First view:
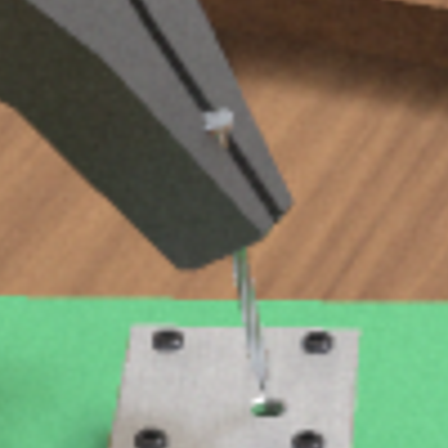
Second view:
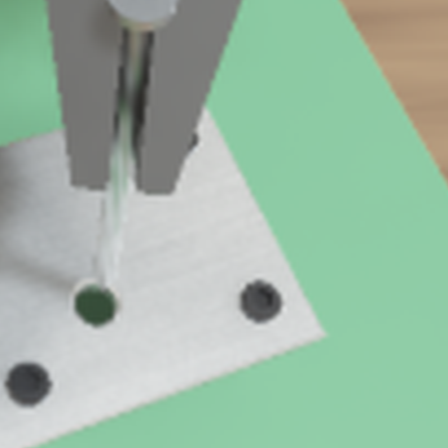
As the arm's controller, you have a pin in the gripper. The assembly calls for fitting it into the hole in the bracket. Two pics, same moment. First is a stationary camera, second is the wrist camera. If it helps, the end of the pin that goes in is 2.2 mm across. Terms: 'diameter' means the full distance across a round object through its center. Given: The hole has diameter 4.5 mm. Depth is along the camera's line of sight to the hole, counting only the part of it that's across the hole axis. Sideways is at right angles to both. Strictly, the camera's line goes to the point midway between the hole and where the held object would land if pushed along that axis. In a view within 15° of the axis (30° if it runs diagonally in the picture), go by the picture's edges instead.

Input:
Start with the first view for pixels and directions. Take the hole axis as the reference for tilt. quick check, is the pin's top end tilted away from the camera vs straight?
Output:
no
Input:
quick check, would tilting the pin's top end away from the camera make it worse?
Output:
no
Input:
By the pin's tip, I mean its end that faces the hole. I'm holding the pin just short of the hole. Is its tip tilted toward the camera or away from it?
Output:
Away from the camera.
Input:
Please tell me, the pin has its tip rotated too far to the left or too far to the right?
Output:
Too far to the right.
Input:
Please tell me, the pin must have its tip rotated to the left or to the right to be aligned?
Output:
To the left.
